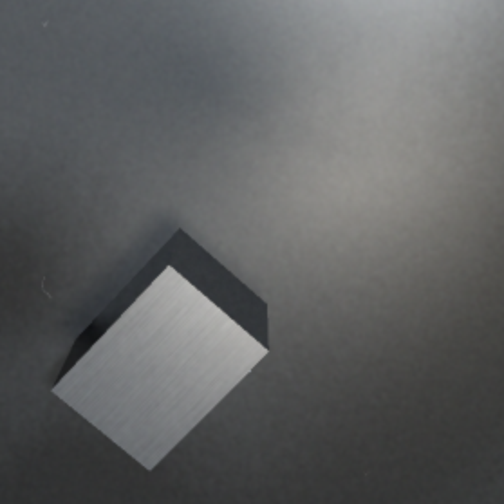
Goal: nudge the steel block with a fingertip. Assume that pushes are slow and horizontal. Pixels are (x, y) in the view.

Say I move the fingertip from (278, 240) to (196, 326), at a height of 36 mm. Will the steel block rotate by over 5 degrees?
No.
